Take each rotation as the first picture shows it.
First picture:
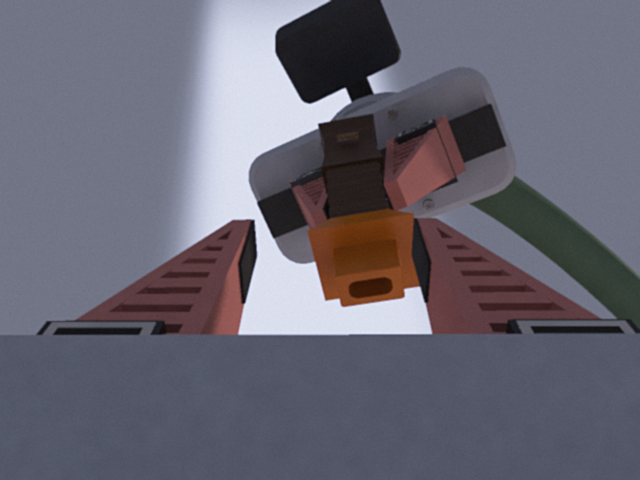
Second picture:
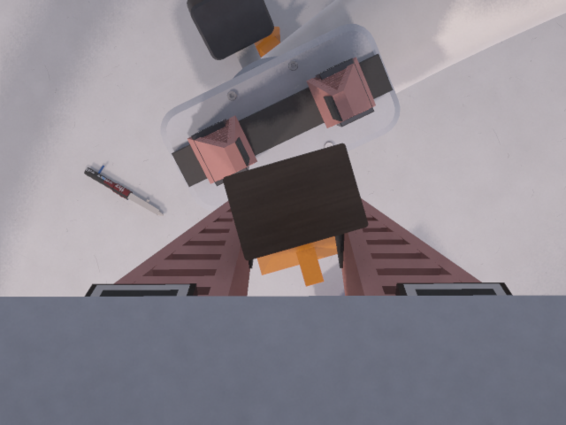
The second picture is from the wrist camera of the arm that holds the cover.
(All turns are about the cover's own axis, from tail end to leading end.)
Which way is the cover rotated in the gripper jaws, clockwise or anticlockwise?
Clockwise
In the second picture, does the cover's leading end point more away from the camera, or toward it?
Away
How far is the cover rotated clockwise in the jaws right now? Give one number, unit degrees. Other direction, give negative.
15
